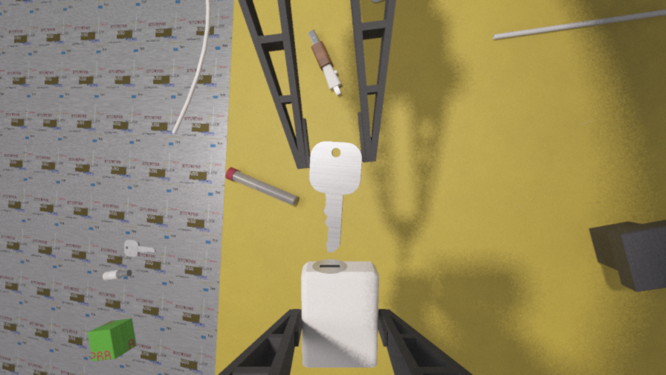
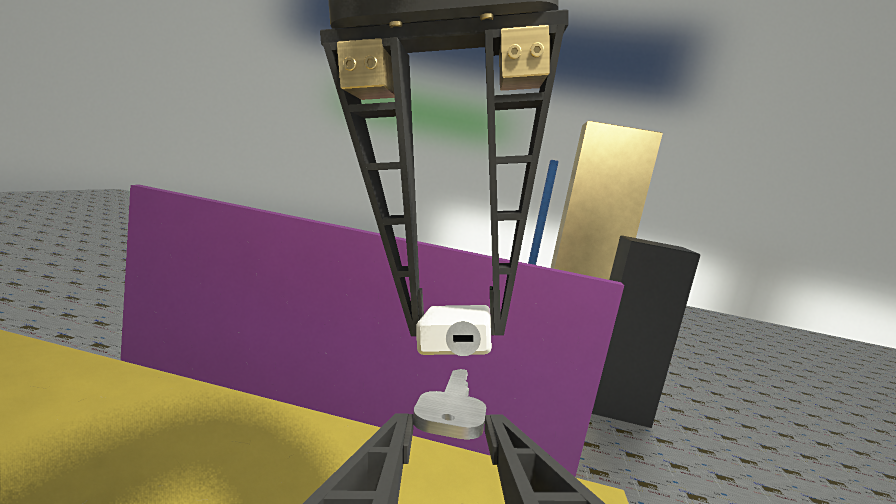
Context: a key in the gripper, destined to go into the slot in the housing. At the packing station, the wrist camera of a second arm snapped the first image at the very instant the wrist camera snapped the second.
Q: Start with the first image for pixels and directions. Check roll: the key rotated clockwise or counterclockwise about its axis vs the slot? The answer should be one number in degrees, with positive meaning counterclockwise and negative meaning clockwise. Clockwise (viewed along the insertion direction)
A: -9

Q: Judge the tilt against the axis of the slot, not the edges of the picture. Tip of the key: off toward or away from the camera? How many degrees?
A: Toward, 3°

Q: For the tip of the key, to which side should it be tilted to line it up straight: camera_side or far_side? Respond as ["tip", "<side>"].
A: ["tip", "far_side"]

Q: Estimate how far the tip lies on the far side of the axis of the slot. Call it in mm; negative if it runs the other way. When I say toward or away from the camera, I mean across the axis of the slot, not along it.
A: 12.9

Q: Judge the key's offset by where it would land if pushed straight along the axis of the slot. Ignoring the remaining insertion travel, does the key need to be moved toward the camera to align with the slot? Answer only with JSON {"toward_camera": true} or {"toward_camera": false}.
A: {"toward_camera": true}

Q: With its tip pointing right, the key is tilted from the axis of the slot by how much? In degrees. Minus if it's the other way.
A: -3

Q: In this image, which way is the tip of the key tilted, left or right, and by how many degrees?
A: Left, 3 degrees

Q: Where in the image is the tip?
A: (330, 251)

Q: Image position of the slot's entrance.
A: (329, 266)

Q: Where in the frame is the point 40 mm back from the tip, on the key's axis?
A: (336, 157)

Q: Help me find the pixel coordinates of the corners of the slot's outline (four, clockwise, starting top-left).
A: (319, 264), (339, 264), (340, 267), (319, 267)

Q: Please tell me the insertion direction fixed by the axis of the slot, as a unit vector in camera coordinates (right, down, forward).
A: [0.00, 0.99, 0.15]

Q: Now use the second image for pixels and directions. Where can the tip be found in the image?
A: (463, 372)

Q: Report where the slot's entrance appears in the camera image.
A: (463, 338)

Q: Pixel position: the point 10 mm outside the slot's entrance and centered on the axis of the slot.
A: (461, 344)

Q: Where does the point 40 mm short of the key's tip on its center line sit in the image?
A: (448, 419)

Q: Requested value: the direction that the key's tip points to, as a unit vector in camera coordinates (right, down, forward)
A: [0.15, -0.06, 0.99]

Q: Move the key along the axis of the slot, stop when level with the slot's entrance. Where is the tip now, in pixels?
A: (463, 371)

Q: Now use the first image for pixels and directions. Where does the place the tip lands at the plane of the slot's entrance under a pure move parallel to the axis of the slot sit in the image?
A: (330, 253)
